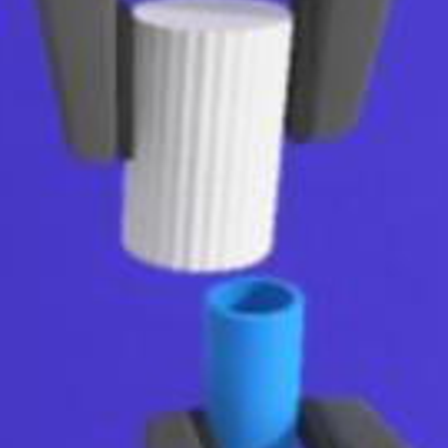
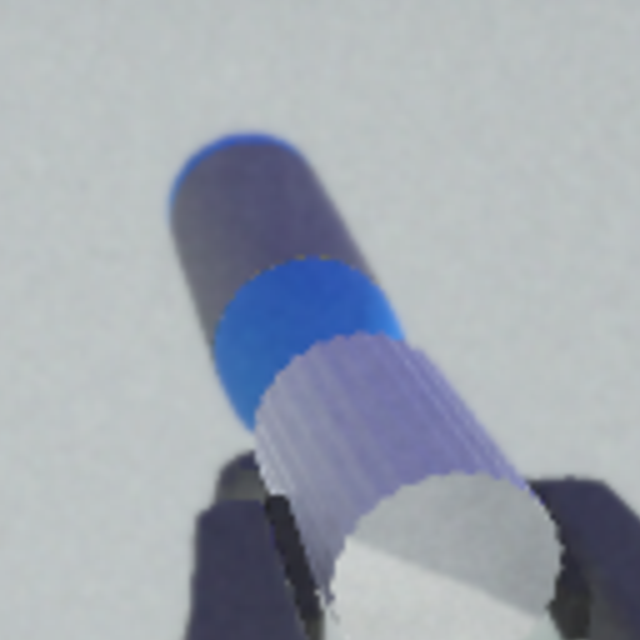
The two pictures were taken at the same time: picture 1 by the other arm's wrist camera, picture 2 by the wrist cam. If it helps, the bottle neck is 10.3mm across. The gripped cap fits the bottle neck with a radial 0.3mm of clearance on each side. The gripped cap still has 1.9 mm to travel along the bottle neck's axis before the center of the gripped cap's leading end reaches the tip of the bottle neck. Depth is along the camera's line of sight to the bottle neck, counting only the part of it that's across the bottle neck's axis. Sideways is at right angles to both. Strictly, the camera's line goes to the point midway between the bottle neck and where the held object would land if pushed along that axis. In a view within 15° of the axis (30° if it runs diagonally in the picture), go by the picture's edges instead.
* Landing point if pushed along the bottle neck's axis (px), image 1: [195, 257]
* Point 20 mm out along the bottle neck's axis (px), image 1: [259, 109]
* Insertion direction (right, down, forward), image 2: [-0.07, -0.47, 0.88]
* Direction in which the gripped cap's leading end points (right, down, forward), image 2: [-0.13, -0.46, 0.88]
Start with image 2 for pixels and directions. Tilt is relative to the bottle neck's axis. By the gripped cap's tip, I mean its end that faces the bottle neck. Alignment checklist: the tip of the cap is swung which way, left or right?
left
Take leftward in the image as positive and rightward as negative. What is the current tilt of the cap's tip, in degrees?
3.5°
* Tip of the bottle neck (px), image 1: [253, 296]
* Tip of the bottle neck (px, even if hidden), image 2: [391, 539]
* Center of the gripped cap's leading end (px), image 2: [353, 427]
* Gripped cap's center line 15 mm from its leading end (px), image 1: [204, 108]
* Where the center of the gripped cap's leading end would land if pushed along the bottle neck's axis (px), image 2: [348, 417]
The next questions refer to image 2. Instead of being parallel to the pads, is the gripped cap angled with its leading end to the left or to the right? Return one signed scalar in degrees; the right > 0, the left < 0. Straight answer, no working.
-3.7
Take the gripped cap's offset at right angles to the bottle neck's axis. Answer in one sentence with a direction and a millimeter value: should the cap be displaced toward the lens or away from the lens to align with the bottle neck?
It should be displaced 12 mm away from the lens.
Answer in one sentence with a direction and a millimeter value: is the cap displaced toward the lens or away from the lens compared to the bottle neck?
It is displaced 12 mm toward the lens.
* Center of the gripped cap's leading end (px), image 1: [195, 241]
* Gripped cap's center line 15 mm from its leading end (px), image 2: [406, 513]
